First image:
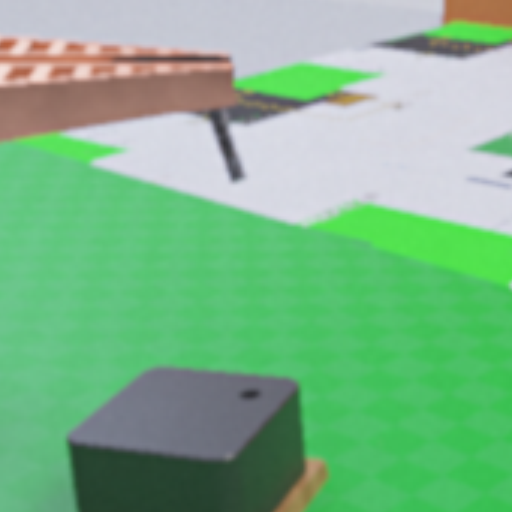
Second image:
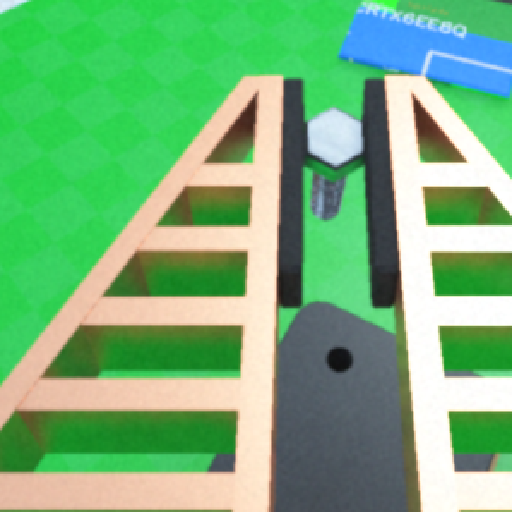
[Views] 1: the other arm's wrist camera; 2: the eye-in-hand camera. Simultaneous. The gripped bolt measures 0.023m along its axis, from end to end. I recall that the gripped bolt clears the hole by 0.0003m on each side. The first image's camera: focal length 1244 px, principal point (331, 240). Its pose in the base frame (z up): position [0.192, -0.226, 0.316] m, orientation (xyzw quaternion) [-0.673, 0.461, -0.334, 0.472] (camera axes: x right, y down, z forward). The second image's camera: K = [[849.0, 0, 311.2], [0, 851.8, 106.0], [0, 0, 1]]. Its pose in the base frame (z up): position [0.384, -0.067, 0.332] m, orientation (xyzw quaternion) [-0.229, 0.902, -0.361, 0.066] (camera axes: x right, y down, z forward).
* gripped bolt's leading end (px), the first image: (239, 180)
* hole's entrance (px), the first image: (250, 394)
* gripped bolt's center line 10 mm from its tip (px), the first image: (222, 134)
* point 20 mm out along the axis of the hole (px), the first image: (241, 304)
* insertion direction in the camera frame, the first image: [0.07, 0.95, 0.30]
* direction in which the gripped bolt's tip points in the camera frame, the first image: [0.30, 0.89, 0.34]
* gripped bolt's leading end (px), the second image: (325, 206)
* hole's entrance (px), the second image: (339, 359)
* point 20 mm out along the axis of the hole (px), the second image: (344, 307)
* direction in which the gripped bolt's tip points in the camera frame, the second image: [-0.03, 0.42, 0.91]
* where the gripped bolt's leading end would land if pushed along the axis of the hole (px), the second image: (320, 348)
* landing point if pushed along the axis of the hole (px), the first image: (258, 387)

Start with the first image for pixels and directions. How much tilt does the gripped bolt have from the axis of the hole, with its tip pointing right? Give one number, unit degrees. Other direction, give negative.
14

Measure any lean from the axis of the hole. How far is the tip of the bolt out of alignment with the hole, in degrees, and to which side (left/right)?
14 degrees, right

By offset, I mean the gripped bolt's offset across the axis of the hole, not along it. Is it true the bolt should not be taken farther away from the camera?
Yes

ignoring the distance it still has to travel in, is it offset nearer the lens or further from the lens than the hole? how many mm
further from the lens, 3 mm

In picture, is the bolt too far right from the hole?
Yes

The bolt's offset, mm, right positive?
2 mm

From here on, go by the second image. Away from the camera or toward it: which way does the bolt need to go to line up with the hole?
toward

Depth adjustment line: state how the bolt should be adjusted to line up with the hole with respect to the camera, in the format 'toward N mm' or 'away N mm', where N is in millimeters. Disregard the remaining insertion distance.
toward 2 mm
